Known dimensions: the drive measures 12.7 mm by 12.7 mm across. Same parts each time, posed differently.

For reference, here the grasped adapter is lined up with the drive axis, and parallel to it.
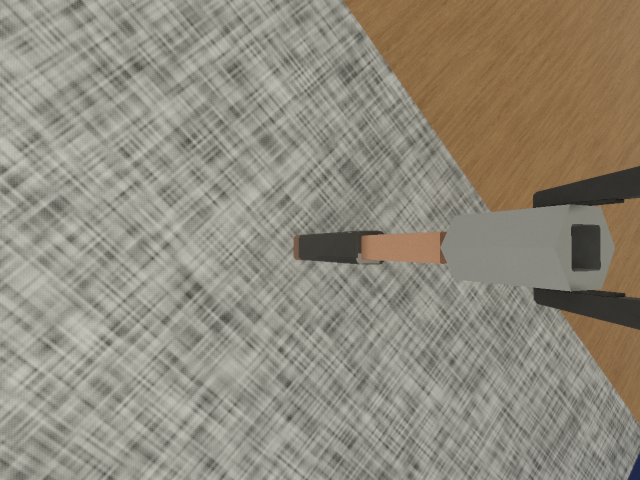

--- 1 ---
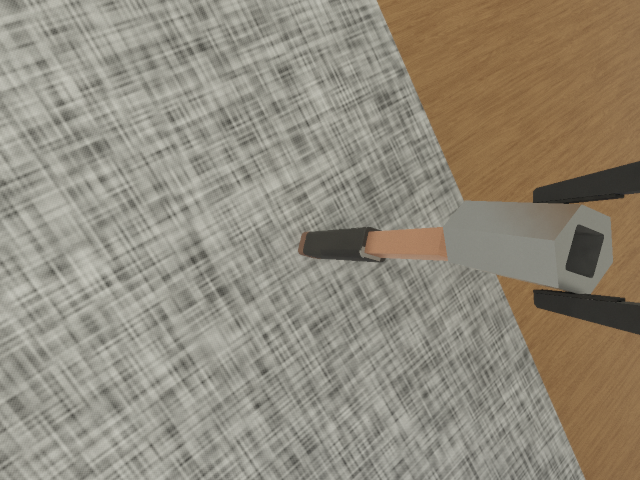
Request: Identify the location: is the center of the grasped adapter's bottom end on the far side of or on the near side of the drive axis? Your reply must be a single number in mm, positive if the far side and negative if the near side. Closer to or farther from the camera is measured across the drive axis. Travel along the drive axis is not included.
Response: -9.5
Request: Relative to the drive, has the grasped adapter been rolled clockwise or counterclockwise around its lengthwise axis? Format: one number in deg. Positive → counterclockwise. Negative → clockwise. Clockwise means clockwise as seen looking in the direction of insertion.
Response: 1.3

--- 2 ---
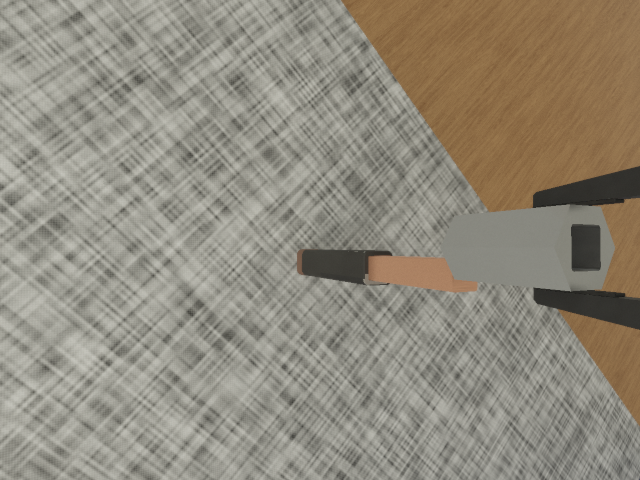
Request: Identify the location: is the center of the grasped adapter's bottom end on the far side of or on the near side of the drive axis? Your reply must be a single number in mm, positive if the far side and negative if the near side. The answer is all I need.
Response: -0.9
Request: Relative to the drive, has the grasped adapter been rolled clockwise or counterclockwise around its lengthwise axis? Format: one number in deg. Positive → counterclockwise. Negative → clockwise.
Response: 0.0

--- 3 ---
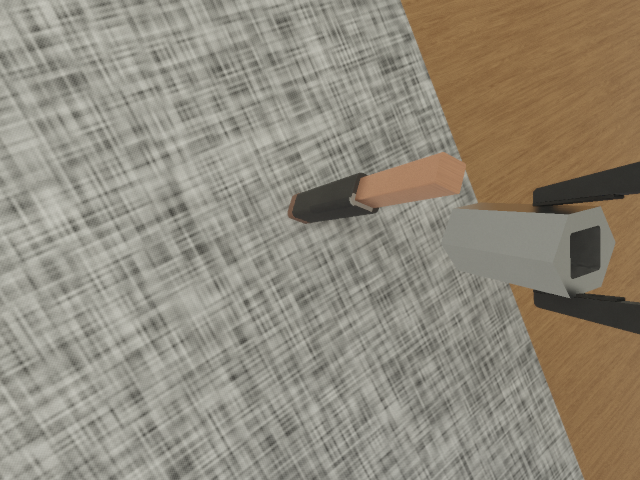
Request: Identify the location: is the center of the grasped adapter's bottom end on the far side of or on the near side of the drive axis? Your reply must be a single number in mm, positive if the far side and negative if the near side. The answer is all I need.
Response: 3.2
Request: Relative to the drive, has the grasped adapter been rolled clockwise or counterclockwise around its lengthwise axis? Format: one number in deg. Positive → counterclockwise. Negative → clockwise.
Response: 29.3

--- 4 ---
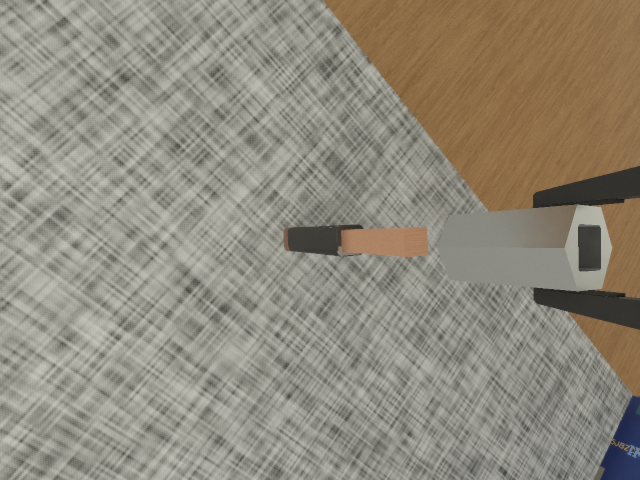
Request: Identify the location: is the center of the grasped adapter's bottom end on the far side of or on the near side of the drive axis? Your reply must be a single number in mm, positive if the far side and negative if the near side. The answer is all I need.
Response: -1.7
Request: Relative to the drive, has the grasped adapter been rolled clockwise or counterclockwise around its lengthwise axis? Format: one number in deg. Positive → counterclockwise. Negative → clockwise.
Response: -4.0

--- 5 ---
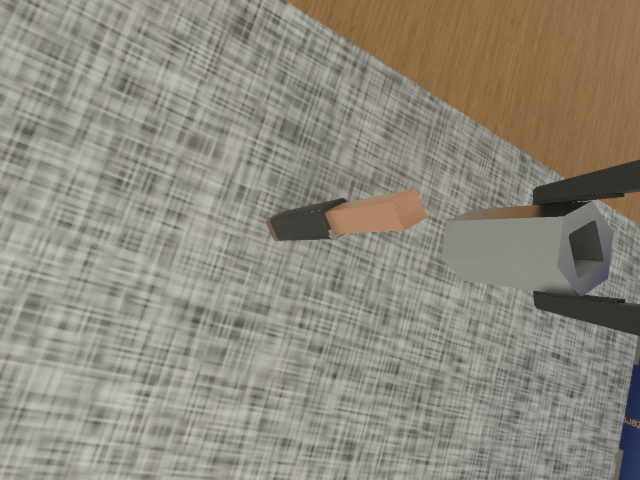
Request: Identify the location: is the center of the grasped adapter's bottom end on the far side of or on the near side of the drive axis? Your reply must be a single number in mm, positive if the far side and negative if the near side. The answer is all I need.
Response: 16.2
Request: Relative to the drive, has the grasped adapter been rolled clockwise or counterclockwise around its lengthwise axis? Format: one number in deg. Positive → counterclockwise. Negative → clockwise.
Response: -5.9

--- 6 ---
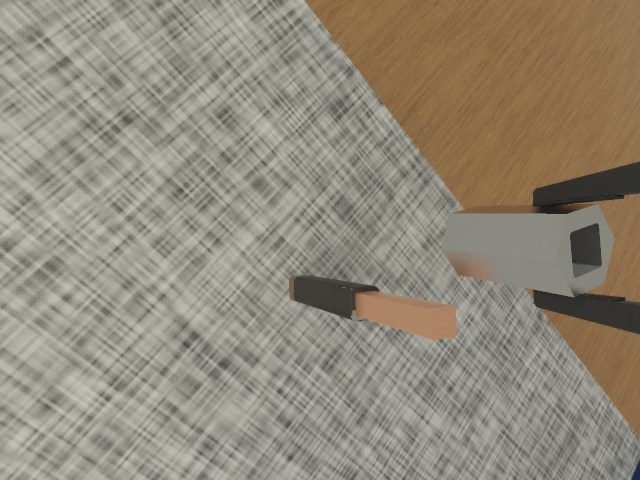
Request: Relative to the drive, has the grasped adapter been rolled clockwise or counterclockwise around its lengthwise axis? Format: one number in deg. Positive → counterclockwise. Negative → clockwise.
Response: 12.3

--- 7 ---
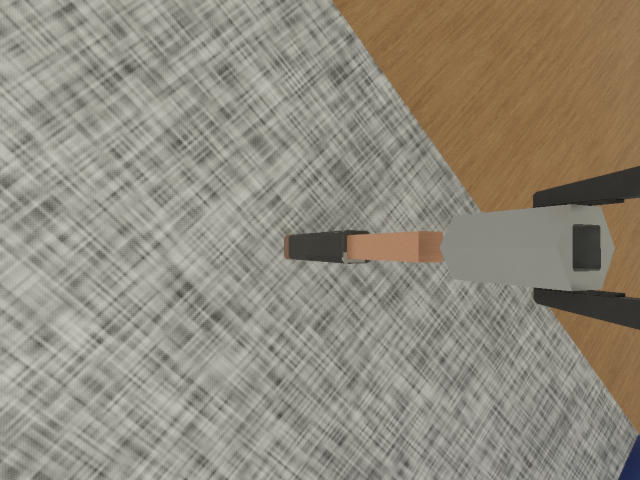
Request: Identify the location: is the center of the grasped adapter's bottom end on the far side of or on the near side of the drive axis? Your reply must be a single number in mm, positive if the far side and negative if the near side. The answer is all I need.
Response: 4.6
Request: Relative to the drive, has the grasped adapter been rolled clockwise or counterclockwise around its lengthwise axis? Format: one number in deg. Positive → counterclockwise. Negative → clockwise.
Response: -0.3
